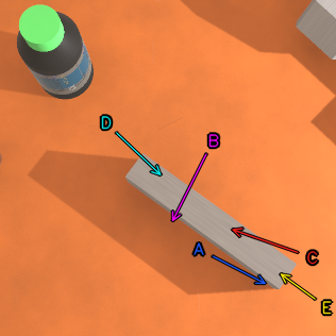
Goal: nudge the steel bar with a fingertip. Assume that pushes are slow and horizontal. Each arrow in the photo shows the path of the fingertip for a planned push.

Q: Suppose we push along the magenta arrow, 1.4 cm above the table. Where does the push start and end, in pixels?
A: From [206, 154] to [172, 220]

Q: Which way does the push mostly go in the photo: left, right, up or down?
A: down

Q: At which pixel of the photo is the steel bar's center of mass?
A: [209, 221]

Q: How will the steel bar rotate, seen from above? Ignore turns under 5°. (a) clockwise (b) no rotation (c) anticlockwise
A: c
